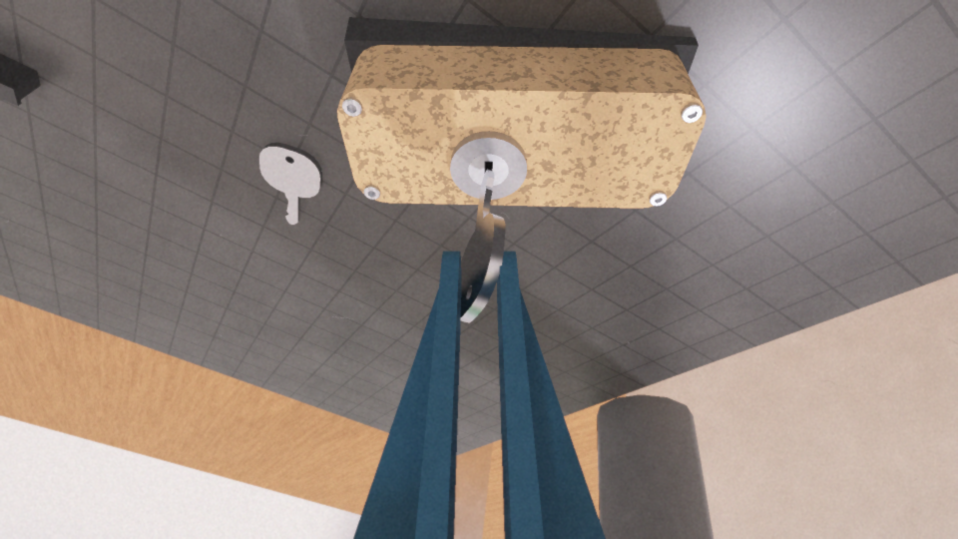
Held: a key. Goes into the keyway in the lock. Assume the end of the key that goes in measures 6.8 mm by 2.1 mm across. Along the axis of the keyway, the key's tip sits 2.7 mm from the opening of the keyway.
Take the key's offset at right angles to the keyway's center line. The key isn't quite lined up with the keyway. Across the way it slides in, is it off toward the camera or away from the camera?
toward
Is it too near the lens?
Yes
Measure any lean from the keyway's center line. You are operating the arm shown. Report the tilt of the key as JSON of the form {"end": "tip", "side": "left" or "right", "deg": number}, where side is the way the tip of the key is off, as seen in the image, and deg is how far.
{"end": "tip", "side": "right", "deg": 3}
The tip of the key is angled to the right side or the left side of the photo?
It is angled to the right side.
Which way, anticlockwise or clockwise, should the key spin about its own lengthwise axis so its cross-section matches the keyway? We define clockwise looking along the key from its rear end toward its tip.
anticlockwise
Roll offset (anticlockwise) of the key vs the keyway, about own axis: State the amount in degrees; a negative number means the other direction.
-22
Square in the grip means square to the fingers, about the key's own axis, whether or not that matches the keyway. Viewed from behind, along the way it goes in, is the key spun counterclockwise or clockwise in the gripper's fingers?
clockwise
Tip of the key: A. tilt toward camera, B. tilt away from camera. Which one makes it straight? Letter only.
B
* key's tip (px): (488, 172)
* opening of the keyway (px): (488, 170)
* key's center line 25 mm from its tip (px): (481, 234)
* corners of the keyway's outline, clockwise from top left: (484, 161), (492, 161), (492, 179), (484, 179)
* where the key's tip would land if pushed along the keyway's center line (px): (489, 167)
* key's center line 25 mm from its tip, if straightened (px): (487, 229)
